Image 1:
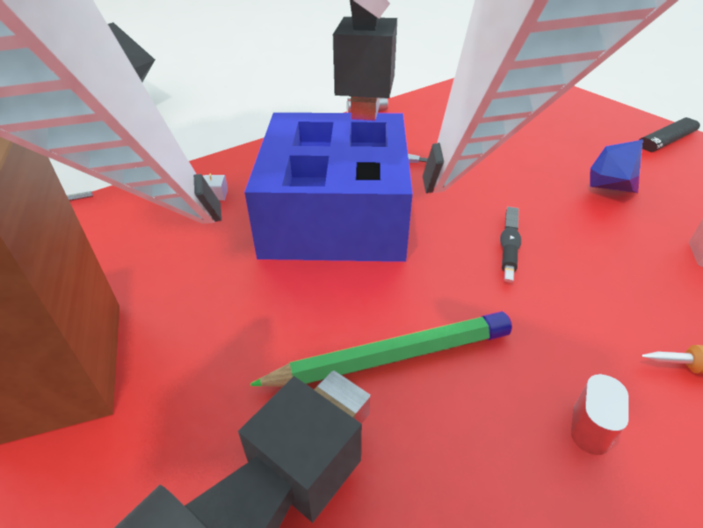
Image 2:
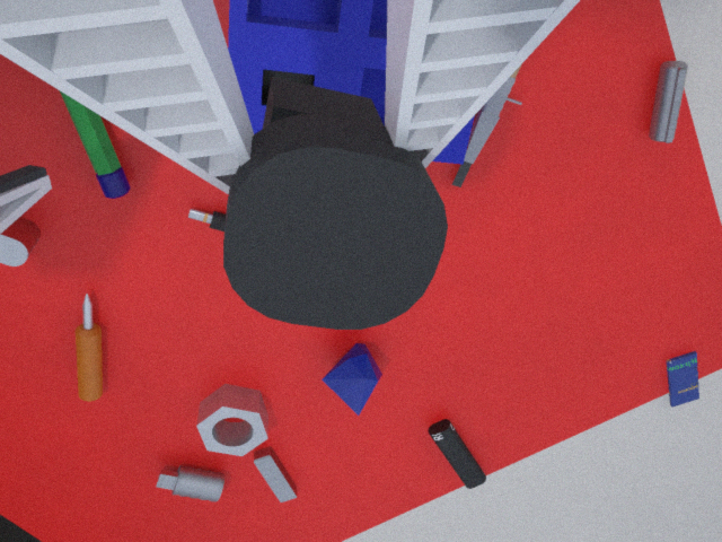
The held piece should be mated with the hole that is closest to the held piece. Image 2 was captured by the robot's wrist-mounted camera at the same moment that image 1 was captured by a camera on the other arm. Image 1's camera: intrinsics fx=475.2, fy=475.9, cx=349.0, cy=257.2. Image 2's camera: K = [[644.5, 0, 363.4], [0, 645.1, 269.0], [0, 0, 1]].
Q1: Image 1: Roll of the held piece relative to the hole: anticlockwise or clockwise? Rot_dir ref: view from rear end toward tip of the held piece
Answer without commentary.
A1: clockwise

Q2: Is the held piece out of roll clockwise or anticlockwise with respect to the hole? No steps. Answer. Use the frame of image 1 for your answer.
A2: clockwise

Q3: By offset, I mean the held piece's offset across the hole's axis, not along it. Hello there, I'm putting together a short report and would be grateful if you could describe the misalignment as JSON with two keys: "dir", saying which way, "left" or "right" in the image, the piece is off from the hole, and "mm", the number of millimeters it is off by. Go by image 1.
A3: {"dir": "left", "mm": 1.8}

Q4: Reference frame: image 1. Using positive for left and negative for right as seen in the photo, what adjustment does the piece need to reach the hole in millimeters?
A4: -1.8 mm

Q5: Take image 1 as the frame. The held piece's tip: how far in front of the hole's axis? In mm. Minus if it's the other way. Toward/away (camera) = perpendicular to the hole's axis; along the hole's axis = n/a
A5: -6.2

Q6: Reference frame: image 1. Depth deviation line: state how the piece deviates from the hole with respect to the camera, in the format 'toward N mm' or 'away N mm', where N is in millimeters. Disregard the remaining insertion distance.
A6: away 6.2 mm

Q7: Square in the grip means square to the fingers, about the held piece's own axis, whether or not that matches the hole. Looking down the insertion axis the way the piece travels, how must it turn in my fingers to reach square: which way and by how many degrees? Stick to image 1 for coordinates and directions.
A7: Counterclockwise, 20.2 degrees

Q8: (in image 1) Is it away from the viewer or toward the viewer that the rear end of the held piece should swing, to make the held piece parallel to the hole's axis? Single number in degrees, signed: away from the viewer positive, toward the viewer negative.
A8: -1.4
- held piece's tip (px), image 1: (365, 113)
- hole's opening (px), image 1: (368, 170)
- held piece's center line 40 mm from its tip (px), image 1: (366, 18)
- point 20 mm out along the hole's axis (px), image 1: (368, 133)
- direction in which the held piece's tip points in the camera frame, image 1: [0.01, 0.77, 0.64]
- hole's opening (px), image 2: (287, 90)
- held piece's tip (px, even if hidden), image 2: (310, 113)
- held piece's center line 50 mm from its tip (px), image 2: (324, 184)
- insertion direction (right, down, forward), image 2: [-0.11, -0.53, 0.84]
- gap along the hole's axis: 26.8 mm
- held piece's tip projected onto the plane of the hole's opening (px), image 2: (307, 87)
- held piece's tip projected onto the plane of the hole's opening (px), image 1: (364, 164)
